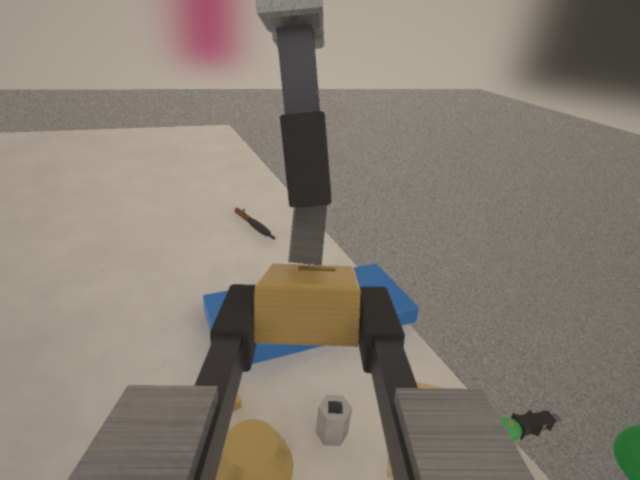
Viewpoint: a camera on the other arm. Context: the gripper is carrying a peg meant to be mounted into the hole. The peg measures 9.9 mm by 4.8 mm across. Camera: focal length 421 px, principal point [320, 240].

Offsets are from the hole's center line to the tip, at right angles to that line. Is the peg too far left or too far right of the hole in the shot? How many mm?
Left, 3.8 mm

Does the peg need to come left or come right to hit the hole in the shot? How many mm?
Right, 3.8 mm

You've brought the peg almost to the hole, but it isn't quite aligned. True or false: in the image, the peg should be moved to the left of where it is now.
False

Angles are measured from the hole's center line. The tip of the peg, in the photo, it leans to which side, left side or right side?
left

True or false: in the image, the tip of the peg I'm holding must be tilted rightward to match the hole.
True

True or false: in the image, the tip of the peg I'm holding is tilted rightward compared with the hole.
False

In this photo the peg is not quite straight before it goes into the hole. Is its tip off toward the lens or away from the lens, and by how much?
Toward the lens, 12°

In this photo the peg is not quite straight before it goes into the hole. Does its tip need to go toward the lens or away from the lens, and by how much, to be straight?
Away from the lens, 12°

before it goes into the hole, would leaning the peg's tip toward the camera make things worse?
yes
